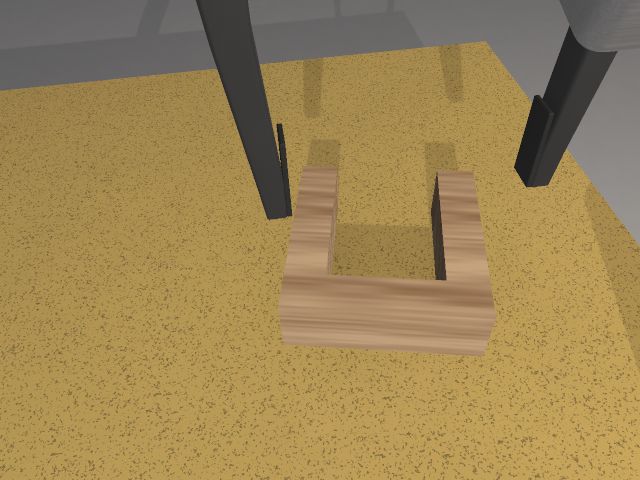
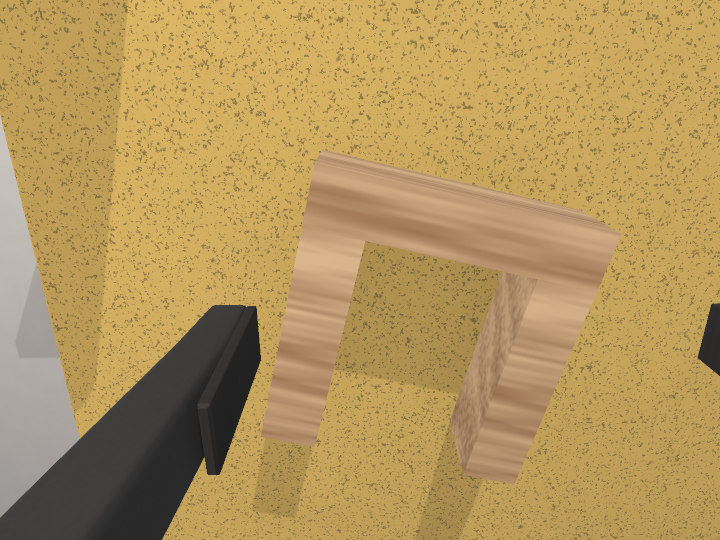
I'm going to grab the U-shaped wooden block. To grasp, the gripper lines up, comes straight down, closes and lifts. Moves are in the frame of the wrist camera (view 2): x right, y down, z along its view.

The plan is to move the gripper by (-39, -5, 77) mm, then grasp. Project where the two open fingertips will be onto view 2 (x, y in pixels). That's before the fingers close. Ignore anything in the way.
(196, 294) and (456, 292)

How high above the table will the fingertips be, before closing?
20 mm

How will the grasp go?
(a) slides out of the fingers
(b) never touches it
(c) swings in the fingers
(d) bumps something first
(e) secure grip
e
